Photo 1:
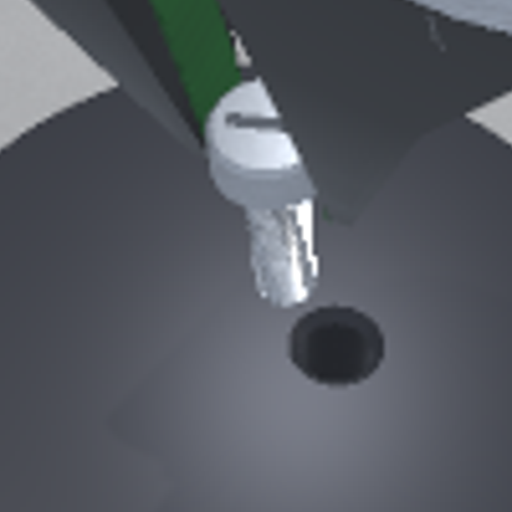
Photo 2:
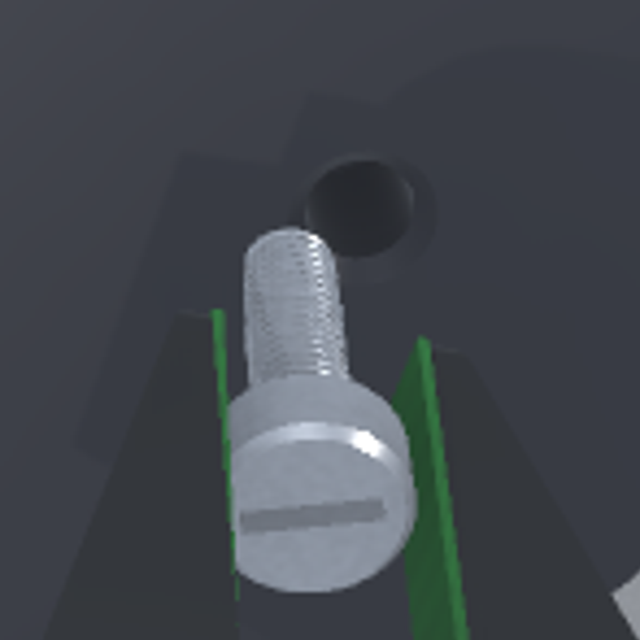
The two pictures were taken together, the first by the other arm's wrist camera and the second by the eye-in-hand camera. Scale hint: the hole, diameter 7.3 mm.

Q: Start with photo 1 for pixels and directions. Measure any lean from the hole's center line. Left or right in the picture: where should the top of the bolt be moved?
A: Right

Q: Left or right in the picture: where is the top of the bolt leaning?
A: Left

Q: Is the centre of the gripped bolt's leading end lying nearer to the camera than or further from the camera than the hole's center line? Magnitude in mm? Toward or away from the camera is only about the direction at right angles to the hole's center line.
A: 2 mm further

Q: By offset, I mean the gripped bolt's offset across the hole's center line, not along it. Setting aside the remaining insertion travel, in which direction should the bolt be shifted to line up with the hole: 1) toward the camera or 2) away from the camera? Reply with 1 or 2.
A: 1
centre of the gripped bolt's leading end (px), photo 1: (286, 283)
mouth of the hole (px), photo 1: (336, 345)
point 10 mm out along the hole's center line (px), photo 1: (341, 289)
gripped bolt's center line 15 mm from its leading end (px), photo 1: (276, 193)
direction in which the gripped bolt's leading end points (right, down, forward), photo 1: [0.07, 0.47, 0.88]
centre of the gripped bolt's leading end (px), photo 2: (288, 266)
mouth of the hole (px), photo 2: (363, 219)
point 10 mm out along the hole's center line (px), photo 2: (387, 295)
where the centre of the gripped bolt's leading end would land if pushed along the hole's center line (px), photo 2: (274, 212)
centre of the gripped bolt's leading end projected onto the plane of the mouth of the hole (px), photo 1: (284, 324)
